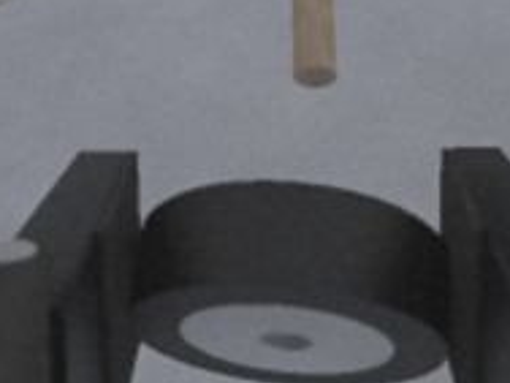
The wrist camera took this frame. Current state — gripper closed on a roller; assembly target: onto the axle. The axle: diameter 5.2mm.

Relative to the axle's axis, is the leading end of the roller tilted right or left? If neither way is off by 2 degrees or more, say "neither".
right
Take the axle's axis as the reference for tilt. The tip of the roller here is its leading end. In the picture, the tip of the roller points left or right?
right
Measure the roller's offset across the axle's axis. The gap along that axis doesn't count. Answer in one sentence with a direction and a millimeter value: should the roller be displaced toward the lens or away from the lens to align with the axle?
It should be displaced 3 mm toward the lens.
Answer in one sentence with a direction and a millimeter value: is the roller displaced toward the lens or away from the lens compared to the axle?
It is displaced 3 mm away from the lens.
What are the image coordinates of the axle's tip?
(315, 77)
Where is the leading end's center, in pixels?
(295, 241)
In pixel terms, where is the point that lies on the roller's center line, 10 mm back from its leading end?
(287, 330)
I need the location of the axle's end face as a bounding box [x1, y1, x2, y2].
[293, 66, 337, 87]
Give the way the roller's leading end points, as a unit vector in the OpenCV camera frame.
[0.10, -0.83, 0.55]
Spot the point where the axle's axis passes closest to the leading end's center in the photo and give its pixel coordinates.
(320, 230)
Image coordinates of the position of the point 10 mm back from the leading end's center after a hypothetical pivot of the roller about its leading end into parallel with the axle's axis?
(298, 330)
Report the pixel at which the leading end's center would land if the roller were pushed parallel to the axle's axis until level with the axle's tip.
(292, 90)
